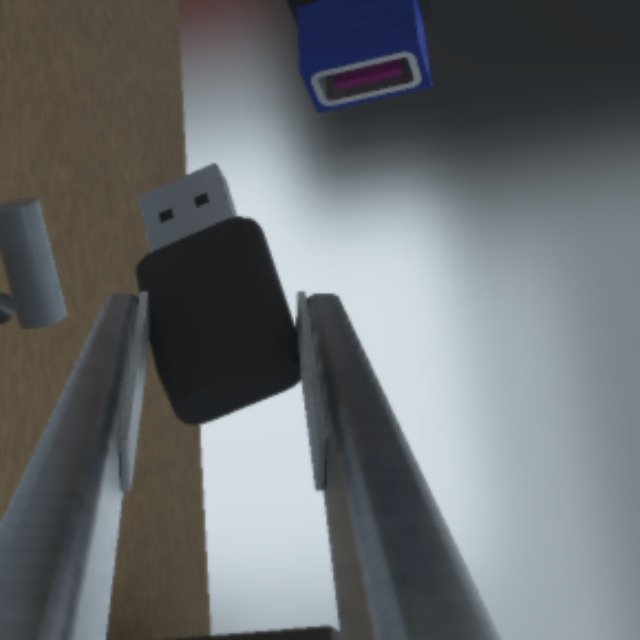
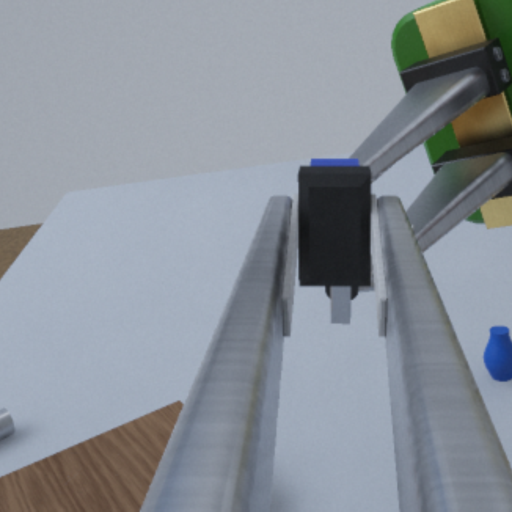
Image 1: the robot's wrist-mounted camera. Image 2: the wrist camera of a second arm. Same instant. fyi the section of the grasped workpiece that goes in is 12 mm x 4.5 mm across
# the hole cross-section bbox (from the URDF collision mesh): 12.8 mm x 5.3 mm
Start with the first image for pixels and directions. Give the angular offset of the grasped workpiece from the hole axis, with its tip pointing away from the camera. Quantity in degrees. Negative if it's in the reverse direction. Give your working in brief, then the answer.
If it were straight, the grasped workpiece would be seen about 53° from end-on
It's seen about 46° from end-on
Its back end leans 53 - 46 = 7° toward the camera, so its tip points away from the camera
Answer: 7

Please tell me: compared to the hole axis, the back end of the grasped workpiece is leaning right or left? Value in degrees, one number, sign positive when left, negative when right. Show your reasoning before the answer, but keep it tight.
Tip at [182, 188]
30 mm back along its center line: [229, 361]
If it were straight, that would be at [173, 382]
The difference has a component of 57.8 px right
At about 8.18 px/mm, that's 57.8 / 8.18 = 7.1 mm
Its back end leans asin(7.1 / 30) = 14° that way, so its tip points left
Answer: -14

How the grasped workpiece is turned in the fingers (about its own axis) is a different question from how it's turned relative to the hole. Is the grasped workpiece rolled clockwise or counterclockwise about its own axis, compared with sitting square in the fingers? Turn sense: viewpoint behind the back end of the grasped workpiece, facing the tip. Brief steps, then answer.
Across its tip, its midline runs from [143, 205] to [221, 170]
Square in the fingers, that would run from [139, 194] to [224, 181]
So it's rolled about 22° counterclockwise
Answer: Counterclockwise

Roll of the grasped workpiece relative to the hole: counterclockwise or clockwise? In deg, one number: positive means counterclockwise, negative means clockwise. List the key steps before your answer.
Across its tip, its midline runs from [143, 205] to [221, 170]
Matched to the hole, that would run from [143, 204] to [221, 171]
So it's rolled about 1° counterclockwise
Answer: 1

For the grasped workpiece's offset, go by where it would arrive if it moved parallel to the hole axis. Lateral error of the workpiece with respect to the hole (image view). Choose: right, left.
Left

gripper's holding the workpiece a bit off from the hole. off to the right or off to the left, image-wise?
to the left

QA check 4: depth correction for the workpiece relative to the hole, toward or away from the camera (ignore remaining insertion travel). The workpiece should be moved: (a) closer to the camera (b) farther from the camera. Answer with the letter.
a

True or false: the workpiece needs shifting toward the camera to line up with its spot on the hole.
True
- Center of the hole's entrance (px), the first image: [366, 79]
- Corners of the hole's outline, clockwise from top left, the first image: [316, 77], [407, 56], [415, 81], [326, 101]
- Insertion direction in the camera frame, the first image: [0.02, -0.82, 0.58]
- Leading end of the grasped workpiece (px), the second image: [340, 302]
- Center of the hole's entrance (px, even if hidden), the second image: [334, 199]
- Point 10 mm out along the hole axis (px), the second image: [334, 188]
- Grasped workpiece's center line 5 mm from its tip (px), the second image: [341, 289]
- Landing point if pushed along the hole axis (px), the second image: [341, 327]
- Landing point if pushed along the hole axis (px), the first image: [185, 115]

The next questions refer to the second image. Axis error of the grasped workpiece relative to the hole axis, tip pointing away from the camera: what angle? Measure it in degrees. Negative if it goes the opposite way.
15

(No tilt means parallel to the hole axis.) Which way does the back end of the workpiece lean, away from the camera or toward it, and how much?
Toward the camera, 15 degrees.
